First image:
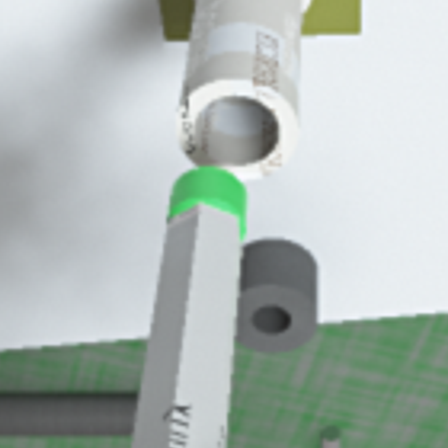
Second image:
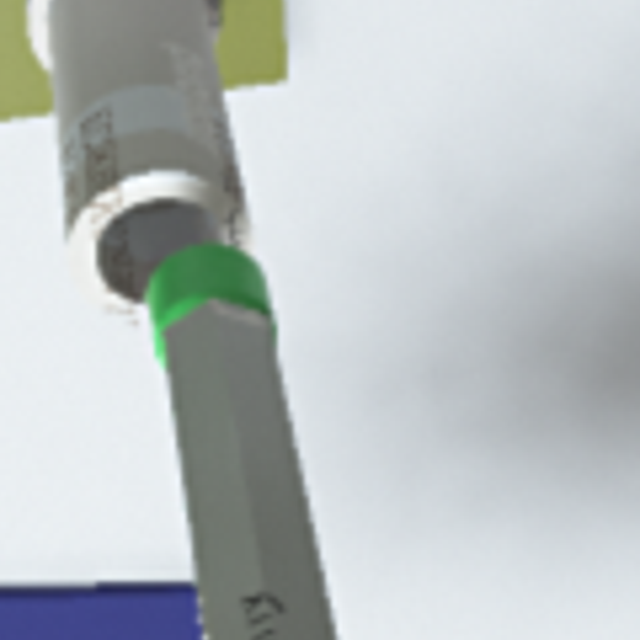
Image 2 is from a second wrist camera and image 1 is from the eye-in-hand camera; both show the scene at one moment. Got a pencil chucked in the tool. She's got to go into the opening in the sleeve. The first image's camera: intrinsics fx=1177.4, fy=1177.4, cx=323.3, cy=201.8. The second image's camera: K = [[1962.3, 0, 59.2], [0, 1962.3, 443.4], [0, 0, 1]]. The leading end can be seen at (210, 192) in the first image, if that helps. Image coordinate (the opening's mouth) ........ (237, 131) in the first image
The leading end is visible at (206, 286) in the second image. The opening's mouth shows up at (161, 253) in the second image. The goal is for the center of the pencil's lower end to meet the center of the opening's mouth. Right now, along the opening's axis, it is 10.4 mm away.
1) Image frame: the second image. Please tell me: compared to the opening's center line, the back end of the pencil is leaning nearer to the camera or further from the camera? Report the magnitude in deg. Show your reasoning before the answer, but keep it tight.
Leading end at (206, 286)
30 mm back along its center line: (246, 511)
If it were straight, that would be at (246, 511)
The difference has a component of 0.0 px further from the camera
At about 9.19 px/mm, that's 0.0 / 9.19 = 0.0 mm
Its back end leans asin(0.0 / 30) = 0° that way
Final answer: 0°
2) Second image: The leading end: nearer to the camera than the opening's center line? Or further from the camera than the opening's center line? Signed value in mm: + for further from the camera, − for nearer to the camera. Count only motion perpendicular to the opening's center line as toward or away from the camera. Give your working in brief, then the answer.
The second image: leading end at (206, 286), opening at (161, 253)
The first image: leading end at (210, 192), opening at (237, 131)
Let g be the gap along the axis, d the offset away from the second image's camera, and s the offset to the right in the second image
s ≈ 3.6 mm
In the second image it looks 3.6 mm out along the axis: 0.58 g + 0.81 d - 0.01 s = 3.6
In the first image it looks 9.0 mm out along the axis: 0.58 g - 0.8 d + 0.17 s = 9.0
Solving: g = 10.4 mm, d = -3.0 mm
Final answer: -3.0
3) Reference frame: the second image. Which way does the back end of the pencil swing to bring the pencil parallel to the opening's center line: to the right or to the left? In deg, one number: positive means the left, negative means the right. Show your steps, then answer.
Leading end at (206, 286)
30 mm back along its center line: (246, 511)
If it were straight, that would be at (246, 511)
The difference has a component of 0.0 px to the left
At about 12.71 px/mm, that's 0.0 / 12.71 = 0.0 mm
Its back end leans asin(0.0 / 30) = 0° that way
Final answer: 0
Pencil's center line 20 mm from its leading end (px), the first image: (198, 289)
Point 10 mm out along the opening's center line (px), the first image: (233, 172)
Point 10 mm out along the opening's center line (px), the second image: (170, 316)
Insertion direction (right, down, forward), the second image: [-0.05, -0.65, 0.76]
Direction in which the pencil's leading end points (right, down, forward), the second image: [-0.05, -0.65, 0.76]
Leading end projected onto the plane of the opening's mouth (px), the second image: (194, 221)
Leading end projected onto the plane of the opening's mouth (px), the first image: (215, 149)
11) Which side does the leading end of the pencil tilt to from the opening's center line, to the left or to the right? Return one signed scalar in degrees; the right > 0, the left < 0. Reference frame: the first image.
0
